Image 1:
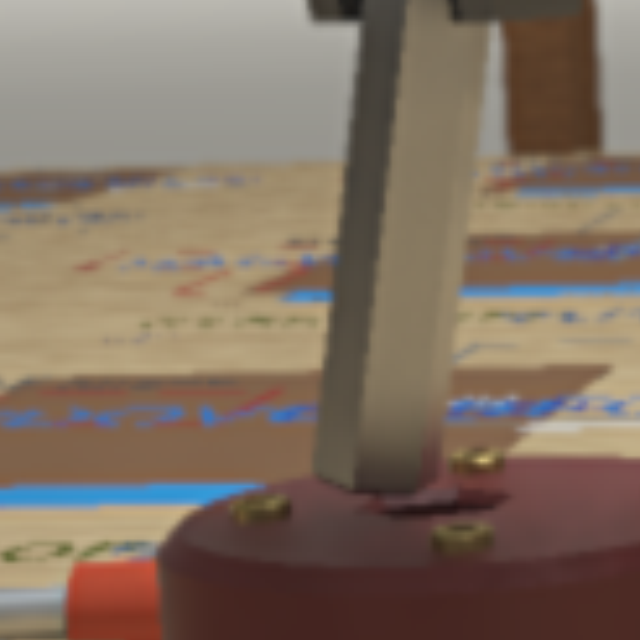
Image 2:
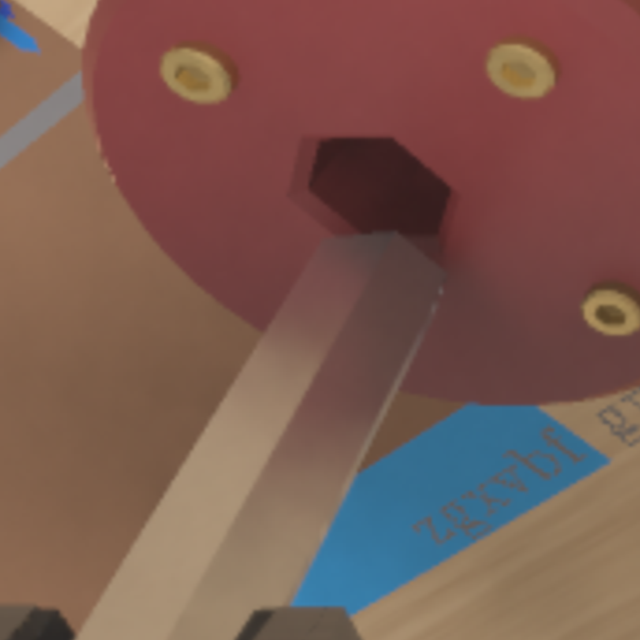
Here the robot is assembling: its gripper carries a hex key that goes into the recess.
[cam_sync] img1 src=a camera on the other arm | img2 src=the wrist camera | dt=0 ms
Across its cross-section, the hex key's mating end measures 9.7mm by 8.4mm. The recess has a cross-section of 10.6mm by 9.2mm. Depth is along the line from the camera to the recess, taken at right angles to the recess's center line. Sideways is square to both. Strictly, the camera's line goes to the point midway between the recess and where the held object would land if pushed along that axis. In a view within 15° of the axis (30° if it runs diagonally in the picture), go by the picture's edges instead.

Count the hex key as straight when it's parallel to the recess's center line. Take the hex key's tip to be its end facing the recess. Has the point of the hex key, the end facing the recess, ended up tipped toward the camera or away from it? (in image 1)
Away from it
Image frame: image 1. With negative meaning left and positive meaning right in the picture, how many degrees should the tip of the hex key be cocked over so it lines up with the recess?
9°
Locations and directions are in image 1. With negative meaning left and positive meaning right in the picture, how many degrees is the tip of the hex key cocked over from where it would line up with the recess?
-9°
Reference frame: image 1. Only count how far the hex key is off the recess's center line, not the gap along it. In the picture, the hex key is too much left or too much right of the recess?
Too much left
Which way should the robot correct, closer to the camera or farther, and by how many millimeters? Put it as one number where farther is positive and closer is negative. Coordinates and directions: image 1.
+3 mm
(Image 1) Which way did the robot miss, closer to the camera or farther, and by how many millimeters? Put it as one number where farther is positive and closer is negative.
-3 mm
